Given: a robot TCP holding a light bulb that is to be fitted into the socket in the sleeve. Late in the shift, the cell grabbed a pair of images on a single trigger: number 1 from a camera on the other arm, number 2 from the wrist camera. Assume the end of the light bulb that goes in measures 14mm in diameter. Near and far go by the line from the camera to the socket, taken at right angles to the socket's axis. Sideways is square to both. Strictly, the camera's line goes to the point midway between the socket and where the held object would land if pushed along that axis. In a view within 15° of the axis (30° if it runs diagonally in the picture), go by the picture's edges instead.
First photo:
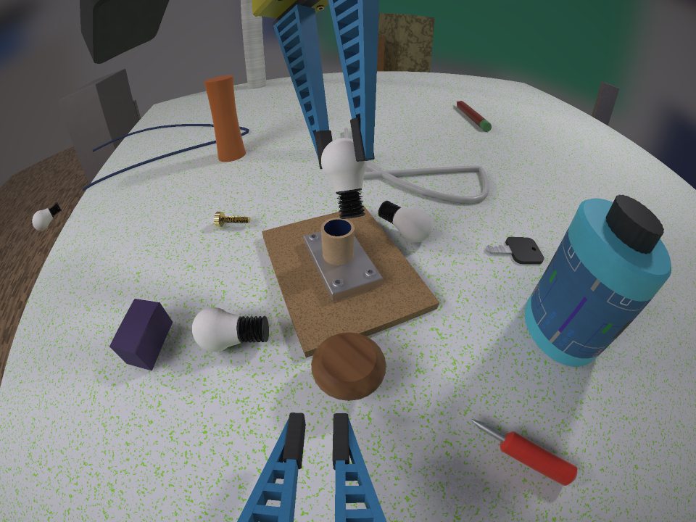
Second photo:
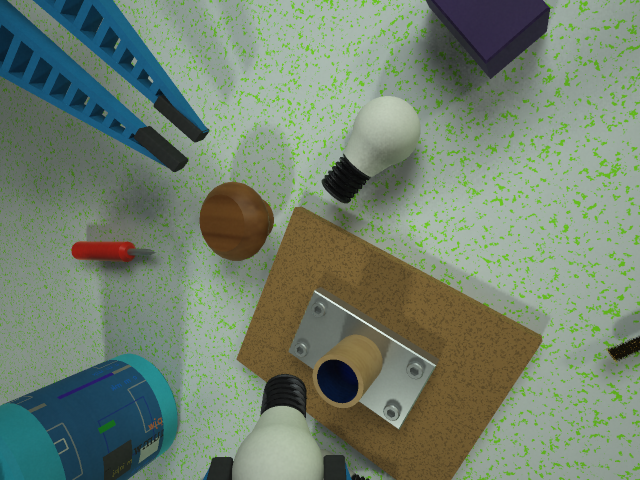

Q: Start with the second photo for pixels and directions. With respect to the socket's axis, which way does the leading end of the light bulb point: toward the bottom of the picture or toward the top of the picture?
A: Up

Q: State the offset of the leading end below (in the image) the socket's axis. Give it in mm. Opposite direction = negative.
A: -9.6

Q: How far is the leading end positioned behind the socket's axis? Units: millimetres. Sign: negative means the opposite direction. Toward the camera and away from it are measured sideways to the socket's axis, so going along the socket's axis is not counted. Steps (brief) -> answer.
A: The second photo: leading end at [285, 389], socket at [337, 381]
The first photo: leading end at [352, 216], socket at [337, 227]
Let g be the gap along the axis, d the offset away from the second photo's camera, and s the offset downward in the second photo
s ≈ -9.6 mm
In the second photo it looks 13.8 mm out along the axis: 0.58 g + 0.82 d + 0.05 s = 13.8
In the first photo it looks 5.5 mm out along the axis: 0.78 g + 0.03 d + 0.62 s = 5.5
Solving: g = 14.4 mm, d = 7.2 mm
Final answer: 7.2

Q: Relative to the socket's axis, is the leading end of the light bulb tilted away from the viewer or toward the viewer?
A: Away
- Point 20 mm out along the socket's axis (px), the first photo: [337, 198]
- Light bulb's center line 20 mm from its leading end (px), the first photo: [346, 178]
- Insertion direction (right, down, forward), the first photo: [-0.01, 0.71, 0.70]
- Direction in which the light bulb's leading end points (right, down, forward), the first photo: [0.14, 0.96, 0.25]
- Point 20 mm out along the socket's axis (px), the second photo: [310, 409]
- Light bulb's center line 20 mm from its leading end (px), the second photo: [281, 441]
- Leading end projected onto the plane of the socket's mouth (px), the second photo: [306, 371]
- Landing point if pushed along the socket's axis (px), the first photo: [352, 237]
